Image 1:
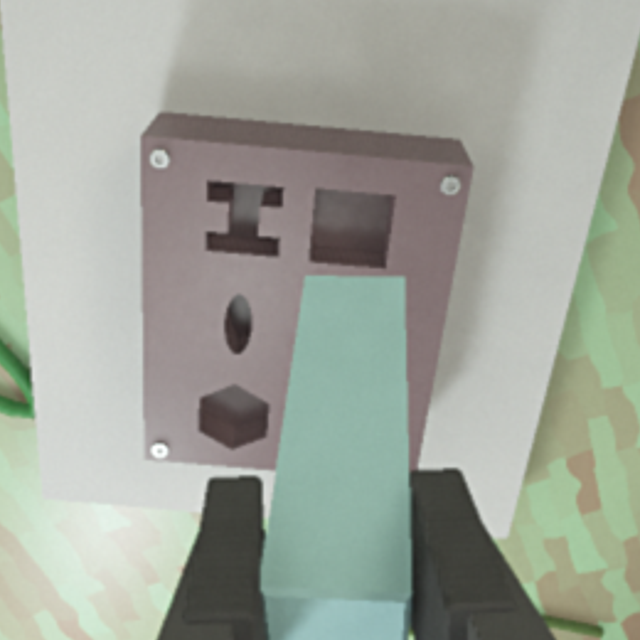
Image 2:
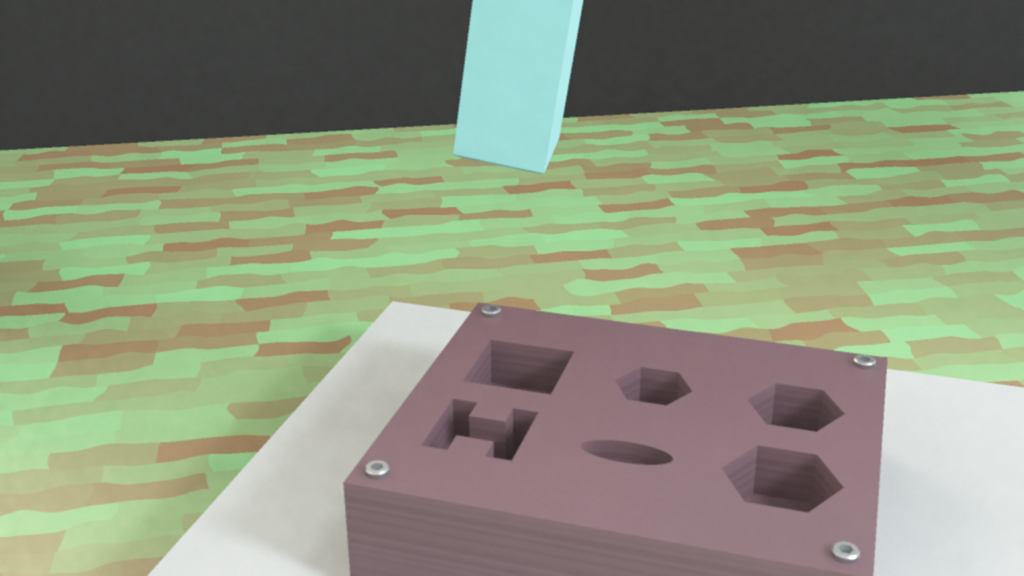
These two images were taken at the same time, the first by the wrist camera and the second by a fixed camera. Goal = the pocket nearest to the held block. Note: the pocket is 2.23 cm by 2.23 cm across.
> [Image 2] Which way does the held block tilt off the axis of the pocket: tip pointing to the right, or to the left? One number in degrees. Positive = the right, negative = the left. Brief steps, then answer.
Tip at (507, 149)
30 mm back along its center line: (526, 23)
If it were straight, that would be at (506, 18)
The difference has a component of 19.8 px to the right
At about 4.61 px/mm, that's 19.8 / 4.61 = 4.3 mm
Its rear end leans asin(4.3 / 30) = 8° that way, so its tip points to the left
=> -8
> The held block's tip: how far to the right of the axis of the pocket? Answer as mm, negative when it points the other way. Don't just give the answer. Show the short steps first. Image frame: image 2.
Tip at (507, 149), pocket at (519, 366)
Gap along the axis ≈ 56.5 mm
Pushed straight in, it lands at (508, 365)
Its miss has a component of 11.4 px to the left
Scale that way ≈ 4.03 px/mm
Offset = 11.4 / 4.03 = 2.8 mm
=> -2.8
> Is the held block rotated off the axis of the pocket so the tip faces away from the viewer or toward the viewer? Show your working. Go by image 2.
Tip at (507, 149)
30 mm back along its center line: (526, 23)
If it were straight, that would be at (506, 18)
The difference has a component of 2.8 px toward the viewer
At about 1.09 px/mm, that's 2.8 / 1.09 = 2.6 mm
Its rear end leans asin(2.6 / 30) = 5° that way, so its tip points away from the viewer
=> Away
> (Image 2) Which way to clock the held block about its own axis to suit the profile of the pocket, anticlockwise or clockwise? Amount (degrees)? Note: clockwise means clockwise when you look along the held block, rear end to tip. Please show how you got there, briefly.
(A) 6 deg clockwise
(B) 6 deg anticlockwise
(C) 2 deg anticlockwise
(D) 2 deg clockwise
Across its tip, its midline runs from (467, 141) to (547, 158)
Matched to the pocket, that would run from (468, 139) to (546, 159)
So it's rolled about 6° anticlockwise
=> A
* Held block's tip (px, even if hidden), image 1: (354, 313)
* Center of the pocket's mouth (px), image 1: (351, 229)
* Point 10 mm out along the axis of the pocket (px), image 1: (351, 243)
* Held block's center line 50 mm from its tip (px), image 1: (344, 490)
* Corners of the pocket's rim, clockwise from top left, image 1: (315, 187), (396, 195), (385, 269), (308, 262)
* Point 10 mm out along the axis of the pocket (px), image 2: (519, 330)
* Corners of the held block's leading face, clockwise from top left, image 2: (476, 126), (553, 142), (540, 174), (457, 156)
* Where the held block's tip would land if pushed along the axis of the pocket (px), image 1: (350, 220)
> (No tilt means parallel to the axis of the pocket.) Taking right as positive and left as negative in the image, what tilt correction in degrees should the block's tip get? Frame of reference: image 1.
-4°
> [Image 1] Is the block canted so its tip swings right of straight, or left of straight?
Right
